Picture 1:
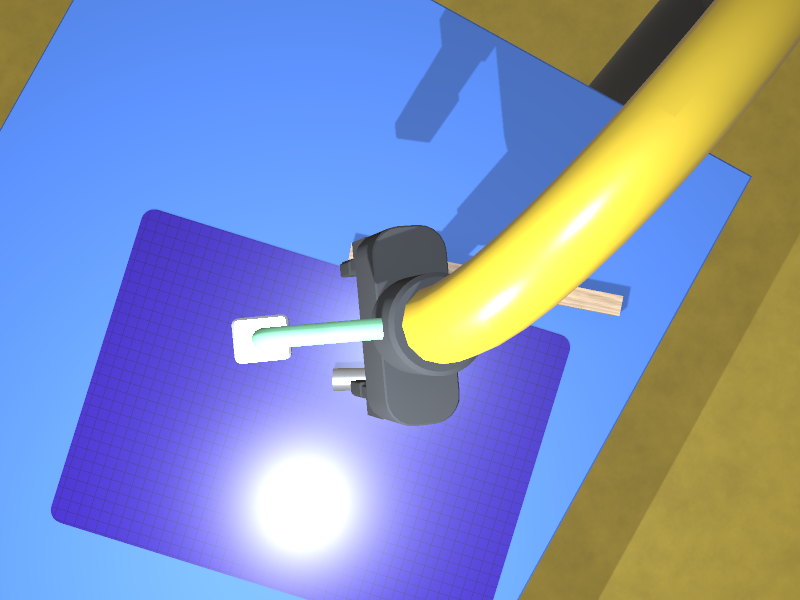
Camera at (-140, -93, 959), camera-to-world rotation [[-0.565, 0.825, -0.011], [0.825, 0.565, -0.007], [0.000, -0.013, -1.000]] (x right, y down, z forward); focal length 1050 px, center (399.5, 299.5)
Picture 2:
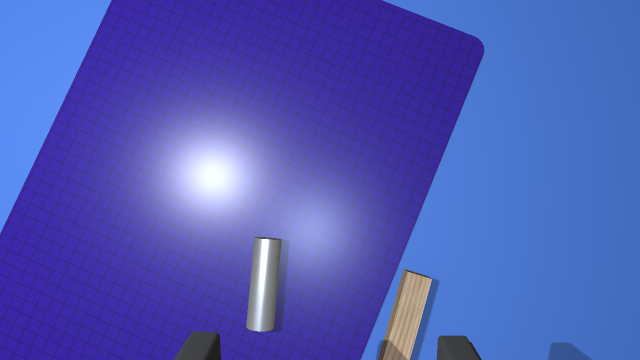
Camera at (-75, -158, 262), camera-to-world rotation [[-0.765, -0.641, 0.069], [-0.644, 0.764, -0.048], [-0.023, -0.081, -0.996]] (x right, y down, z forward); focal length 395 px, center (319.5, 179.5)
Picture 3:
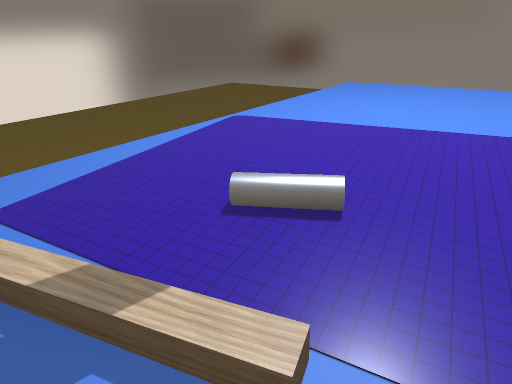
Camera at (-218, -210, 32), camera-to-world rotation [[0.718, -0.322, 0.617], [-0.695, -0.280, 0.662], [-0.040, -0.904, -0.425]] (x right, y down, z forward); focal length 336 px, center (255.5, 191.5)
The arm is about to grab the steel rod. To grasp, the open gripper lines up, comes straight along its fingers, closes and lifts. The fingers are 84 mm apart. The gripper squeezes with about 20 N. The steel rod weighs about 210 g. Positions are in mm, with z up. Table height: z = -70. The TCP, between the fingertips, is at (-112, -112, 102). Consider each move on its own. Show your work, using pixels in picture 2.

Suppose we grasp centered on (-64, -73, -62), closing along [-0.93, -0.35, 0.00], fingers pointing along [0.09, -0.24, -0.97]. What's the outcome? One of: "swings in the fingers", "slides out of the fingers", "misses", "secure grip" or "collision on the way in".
Open fingertips: (203, 267) and (300, 302)
Their height above the table: 8 mm
Way in: clear.
The fingers overlap it by 17 mm from their tips.
Width at the pads: 23 mm
Once gripped, the pads press on it head-on.
Weight: about 210 g
Center of mass: (264, 282)
The pads can hold that.
Answer: secure grip

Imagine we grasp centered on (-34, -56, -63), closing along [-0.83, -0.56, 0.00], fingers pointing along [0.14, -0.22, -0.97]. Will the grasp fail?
Open fingertips: (159, 269) and (261, 281)
Their height above the table: 7 mm
Way in: a finger hits the steel rod at (259, 307).
Answer: Yes.
